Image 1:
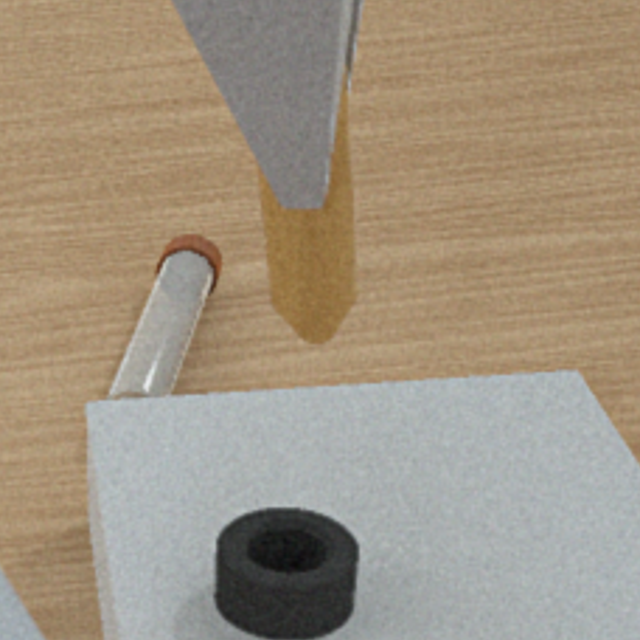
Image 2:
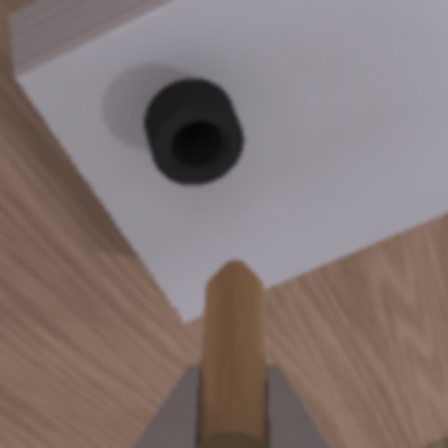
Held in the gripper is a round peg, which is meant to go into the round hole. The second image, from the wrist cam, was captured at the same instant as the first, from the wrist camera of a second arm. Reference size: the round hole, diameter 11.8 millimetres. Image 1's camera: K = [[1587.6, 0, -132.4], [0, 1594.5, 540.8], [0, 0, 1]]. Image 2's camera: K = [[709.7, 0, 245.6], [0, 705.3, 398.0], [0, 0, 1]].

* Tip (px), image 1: (317, 333)
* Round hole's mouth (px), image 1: (287, 545)
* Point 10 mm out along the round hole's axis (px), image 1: (290, 489)
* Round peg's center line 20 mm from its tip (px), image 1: (307, 214)
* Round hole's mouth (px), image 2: (198, 148)
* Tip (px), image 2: (235, 268)
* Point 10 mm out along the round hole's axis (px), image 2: (207, 176)
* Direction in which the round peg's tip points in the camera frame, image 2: [0.00, -0.77, 0.64]
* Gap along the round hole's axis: 36 mm
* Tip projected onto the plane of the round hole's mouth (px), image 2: (198, 156)
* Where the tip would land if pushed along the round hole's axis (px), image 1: (302, 547)

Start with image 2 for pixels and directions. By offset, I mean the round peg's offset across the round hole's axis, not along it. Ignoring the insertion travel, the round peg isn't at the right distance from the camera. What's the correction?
Bring it closer to the camera.

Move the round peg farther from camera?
No

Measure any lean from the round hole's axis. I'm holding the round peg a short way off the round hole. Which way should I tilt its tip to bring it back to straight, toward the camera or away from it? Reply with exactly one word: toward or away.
toward
